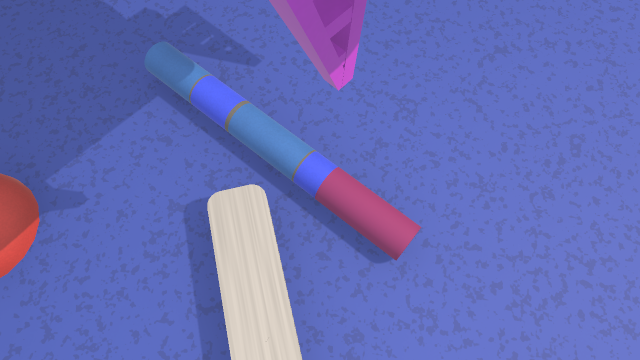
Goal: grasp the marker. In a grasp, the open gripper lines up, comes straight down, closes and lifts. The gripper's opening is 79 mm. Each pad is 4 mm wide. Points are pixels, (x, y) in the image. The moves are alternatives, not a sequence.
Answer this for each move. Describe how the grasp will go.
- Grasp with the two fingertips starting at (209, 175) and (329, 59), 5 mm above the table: It's held firmly, and lifts cleanly.
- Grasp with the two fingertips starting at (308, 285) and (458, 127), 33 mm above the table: The fingers miss it, and close on air.
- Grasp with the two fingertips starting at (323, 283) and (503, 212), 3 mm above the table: A finger catches its edge, and pushes it aside.
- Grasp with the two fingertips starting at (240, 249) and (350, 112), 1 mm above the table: A finger hits the wrench on the way in.
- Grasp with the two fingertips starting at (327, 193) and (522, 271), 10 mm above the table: A finger hits the marker on the way in.
